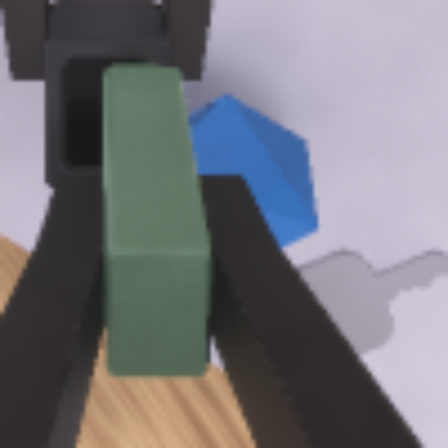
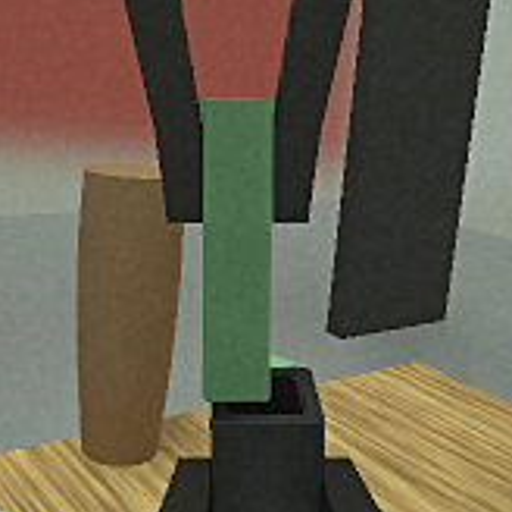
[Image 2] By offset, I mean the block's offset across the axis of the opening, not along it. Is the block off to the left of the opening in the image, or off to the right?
It's off to the left.

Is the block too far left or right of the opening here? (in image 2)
left

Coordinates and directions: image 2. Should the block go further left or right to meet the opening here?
right

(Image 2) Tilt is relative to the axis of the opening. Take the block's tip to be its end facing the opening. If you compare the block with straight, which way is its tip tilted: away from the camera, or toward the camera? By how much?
Toward the camera, 6.0 degrees
